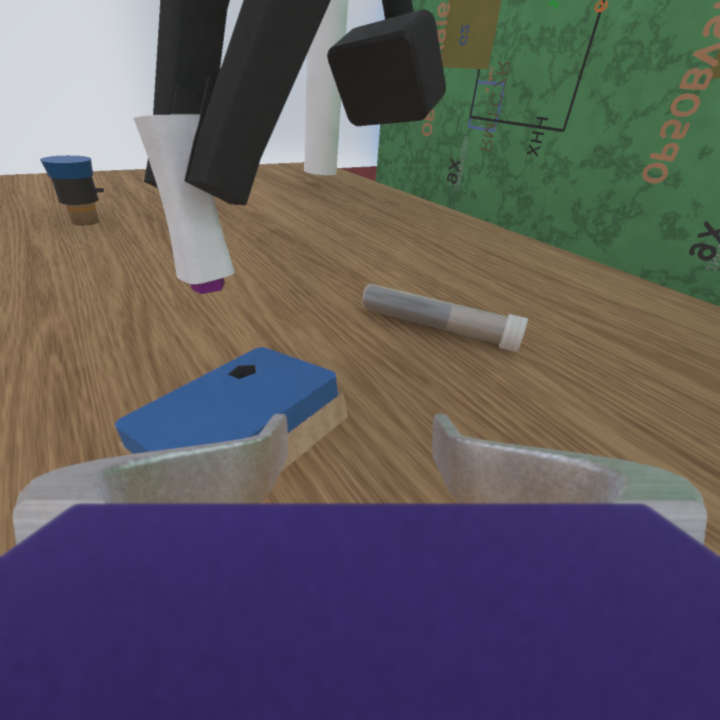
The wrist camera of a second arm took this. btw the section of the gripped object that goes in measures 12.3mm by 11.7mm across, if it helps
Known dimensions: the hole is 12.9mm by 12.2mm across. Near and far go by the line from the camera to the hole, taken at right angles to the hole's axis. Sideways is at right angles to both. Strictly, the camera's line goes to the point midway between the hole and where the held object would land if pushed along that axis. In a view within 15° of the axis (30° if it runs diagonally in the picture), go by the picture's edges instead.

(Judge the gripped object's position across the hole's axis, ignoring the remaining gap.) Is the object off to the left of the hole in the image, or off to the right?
It's off to the left.
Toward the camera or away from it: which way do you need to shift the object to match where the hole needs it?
Away
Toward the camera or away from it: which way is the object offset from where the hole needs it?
Toward
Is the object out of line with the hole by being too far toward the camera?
Yes
